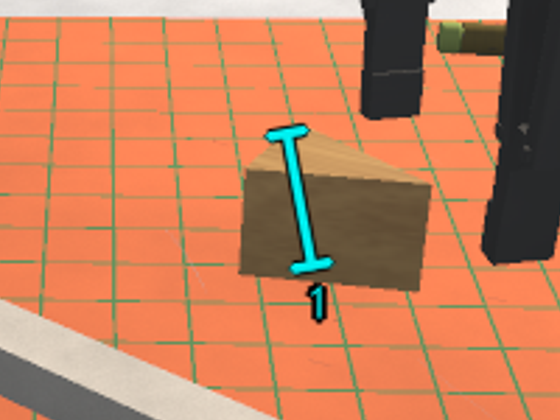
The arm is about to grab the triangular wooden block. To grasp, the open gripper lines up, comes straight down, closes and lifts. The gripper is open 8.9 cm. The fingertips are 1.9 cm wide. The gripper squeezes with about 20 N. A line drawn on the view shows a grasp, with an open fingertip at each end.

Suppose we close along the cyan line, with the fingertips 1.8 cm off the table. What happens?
It's held firmly, and lifts cleanly.
